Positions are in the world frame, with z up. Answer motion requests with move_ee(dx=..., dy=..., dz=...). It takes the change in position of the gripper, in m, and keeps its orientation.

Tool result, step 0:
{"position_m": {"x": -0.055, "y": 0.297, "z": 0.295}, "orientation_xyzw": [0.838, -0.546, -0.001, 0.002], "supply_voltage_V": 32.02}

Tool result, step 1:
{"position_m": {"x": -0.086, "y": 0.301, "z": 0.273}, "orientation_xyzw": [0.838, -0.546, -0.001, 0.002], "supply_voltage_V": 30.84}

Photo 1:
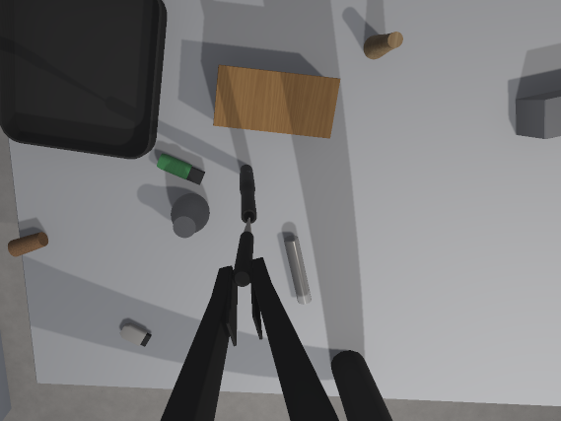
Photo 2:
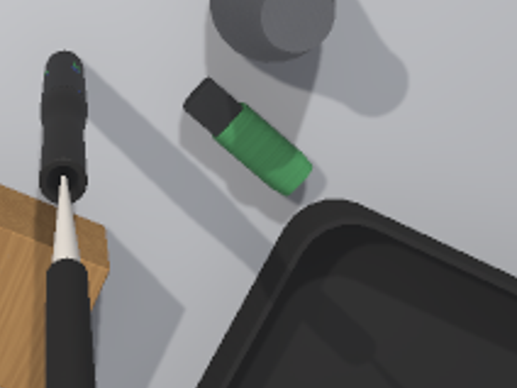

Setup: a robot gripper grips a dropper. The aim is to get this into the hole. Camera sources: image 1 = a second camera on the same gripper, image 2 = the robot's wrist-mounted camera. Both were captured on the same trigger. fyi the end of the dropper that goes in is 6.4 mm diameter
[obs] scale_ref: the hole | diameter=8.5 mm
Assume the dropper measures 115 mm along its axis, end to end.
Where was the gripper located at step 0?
{"x": -0.055, "y": 0.297, "z": 0.295}
